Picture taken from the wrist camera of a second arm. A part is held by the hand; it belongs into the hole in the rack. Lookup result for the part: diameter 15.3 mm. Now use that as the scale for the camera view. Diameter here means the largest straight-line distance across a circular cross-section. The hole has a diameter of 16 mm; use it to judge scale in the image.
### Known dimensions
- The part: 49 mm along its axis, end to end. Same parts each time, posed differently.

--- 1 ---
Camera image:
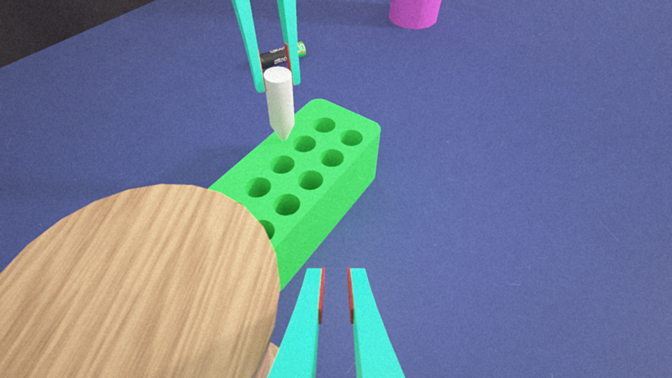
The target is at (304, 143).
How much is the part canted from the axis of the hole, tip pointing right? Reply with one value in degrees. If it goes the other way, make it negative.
-3

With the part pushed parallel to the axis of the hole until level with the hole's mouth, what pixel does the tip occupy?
(284, 141)

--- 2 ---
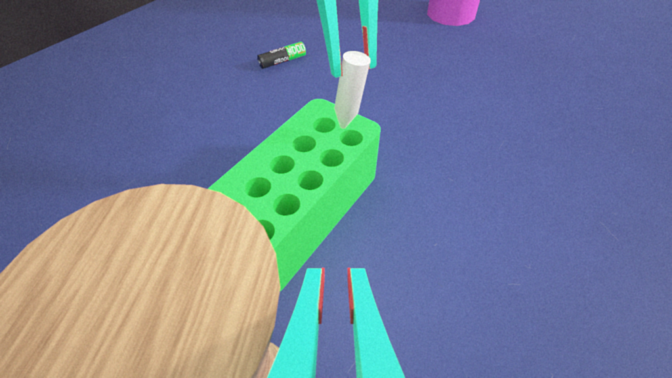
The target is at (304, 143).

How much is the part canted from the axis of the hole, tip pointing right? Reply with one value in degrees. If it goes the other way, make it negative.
-9

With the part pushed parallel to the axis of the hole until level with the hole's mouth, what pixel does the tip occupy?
(342, 136)
